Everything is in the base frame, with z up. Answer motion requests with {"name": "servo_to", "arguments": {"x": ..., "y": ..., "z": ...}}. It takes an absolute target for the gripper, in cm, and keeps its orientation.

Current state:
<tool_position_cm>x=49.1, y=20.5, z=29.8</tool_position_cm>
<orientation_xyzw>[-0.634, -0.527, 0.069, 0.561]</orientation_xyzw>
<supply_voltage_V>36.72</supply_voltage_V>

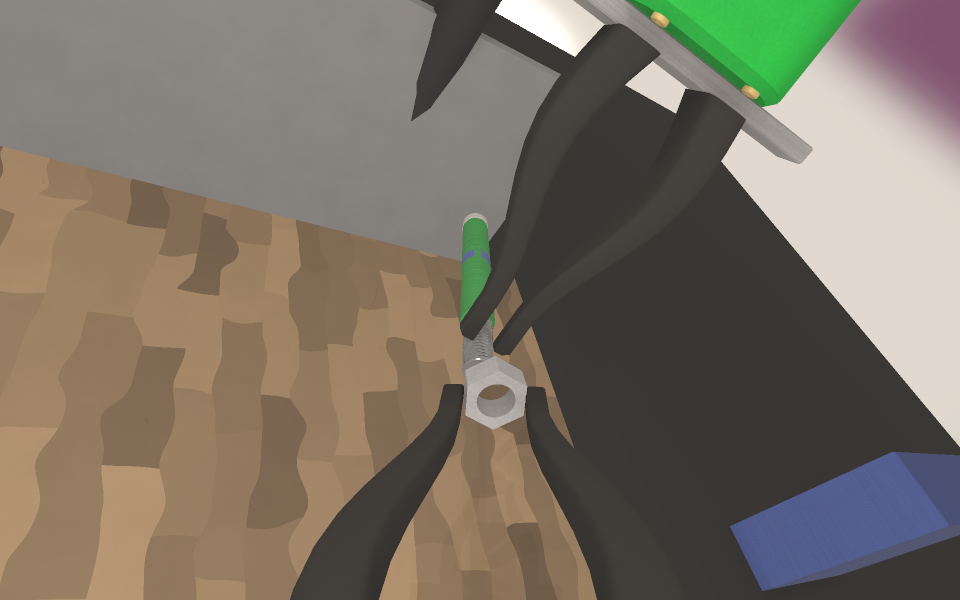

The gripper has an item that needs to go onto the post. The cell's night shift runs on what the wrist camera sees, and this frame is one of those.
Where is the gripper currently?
x=49.1, y=20.5, z=29.8

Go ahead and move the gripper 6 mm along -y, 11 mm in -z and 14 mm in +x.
{"name": "servo_to", "arguments": {"x": 50.5, "y": 19.9, "z": 28.7}}
